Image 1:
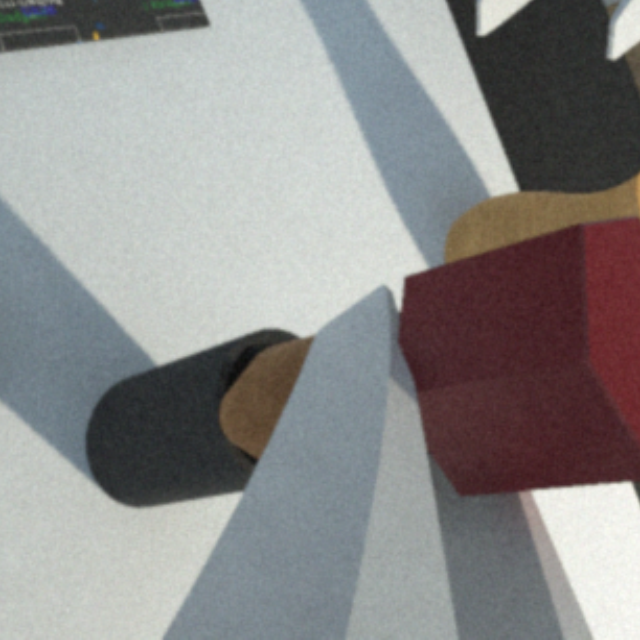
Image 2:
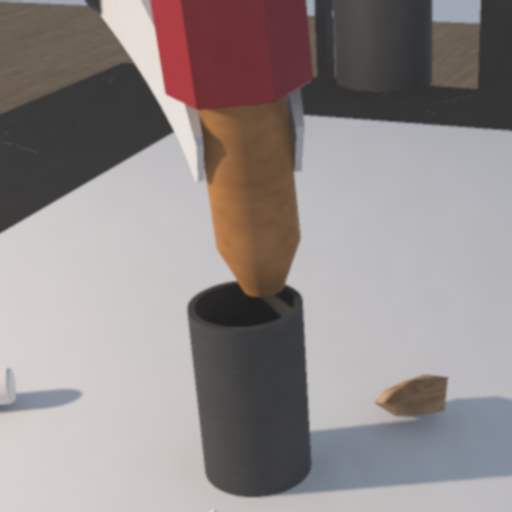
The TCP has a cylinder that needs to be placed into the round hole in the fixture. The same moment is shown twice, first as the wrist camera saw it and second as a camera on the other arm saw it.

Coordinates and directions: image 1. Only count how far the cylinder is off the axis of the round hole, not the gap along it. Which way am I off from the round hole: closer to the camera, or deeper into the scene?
Closer to the camera.
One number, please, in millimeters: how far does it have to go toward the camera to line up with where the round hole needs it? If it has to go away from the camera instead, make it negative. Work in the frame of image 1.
-11 mm
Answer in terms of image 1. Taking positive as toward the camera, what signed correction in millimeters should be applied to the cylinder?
-11 mm
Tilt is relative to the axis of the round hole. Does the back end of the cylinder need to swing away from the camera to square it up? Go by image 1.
No
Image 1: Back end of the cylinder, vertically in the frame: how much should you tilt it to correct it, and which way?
2°, up
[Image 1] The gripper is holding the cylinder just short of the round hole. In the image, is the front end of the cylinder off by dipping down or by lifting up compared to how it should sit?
up
